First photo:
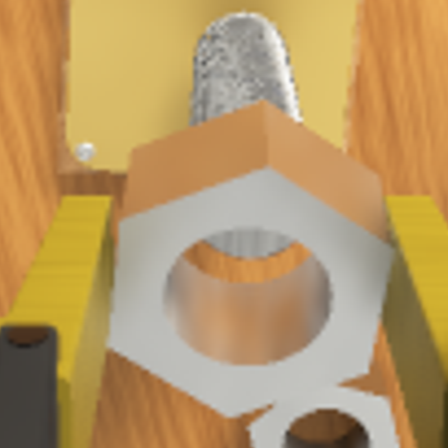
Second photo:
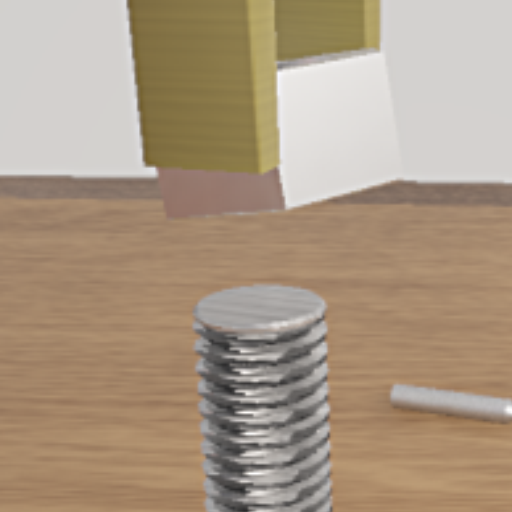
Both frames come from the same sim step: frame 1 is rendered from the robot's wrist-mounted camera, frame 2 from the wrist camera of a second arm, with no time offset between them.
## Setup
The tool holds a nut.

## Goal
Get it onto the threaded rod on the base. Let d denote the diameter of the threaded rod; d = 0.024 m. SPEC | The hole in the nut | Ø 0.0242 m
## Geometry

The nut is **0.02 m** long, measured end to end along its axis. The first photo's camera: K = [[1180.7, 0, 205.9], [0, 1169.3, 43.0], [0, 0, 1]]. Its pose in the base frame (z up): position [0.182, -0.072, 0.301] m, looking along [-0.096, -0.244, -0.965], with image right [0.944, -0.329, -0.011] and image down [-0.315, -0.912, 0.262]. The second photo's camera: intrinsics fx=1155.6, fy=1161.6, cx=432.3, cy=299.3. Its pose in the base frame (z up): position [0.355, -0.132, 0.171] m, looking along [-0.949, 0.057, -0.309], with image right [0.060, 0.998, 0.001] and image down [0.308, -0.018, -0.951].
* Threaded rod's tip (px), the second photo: [259, 303]
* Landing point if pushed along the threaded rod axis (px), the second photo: [290, 304]
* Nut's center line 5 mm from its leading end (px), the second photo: [280, 160]
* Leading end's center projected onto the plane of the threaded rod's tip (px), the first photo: [243, 173]
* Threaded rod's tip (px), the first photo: [251, 201]
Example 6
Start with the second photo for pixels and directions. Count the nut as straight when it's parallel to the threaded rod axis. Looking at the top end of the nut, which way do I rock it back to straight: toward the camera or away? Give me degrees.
Toward the camera, 4°
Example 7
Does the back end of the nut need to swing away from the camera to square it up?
No
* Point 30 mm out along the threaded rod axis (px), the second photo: [251, 132]
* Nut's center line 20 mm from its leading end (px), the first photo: [247, 297]
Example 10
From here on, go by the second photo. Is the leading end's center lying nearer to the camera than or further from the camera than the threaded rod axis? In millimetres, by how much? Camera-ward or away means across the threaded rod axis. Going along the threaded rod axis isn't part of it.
Nearer, 1 mm
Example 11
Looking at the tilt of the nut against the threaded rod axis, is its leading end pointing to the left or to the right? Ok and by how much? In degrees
Right, 8°
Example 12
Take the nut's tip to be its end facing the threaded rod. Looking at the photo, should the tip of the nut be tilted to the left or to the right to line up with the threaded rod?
To the left.
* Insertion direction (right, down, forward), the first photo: [0.01, -0.26, 0.97]
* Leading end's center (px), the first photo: [246, 220]
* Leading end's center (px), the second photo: [286, 189]
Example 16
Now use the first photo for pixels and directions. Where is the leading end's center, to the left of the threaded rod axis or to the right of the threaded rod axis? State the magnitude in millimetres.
Left, 1 mm
